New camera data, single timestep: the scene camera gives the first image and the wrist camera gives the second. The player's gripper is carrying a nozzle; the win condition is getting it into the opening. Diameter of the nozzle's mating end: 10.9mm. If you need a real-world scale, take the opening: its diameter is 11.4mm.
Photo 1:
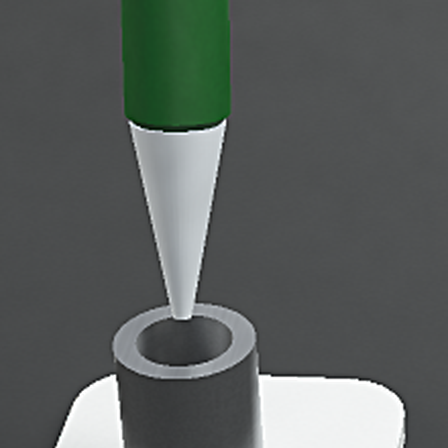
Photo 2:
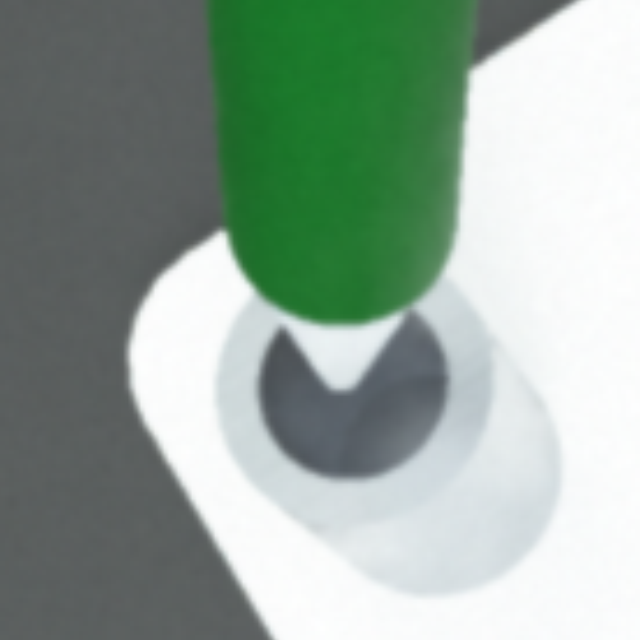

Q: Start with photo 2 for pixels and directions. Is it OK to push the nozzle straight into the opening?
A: Not yet. Swing the nozzle's upper end 12° left and 6° down in the image, pivoting on its leading end. Then push it straight in.

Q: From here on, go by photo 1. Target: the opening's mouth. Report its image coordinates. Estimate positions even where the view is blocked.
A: [184, 340]

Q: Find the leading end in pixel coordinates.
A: [182, 316]

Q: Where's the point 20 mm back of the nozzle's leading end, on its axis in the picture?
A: [178, 150]

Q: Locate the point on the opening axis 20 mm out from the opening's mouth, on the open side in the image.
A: [171, 191]

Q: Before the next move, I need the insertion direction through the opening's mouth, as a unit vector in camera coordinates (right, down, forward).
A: [0.01, 0.85, 0.53]

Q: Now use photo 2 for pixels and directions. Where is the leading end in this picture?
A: [341, 372]

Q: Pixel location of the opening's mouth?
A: [352, 384]

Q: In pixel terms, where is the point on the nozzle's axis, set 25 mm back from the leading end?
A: [341, 211]

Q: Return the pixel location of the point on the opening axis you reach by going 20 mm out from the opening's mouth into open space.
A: [275, 305]

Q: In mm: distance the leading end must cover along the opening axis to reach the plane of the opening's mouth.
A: 3 mm

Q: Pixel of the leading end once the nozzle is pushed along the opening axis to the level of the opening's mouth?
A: [352, 384]

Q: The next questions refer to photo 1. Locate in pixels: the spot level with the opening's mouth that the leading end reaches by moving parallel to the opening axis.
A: [184, 340]
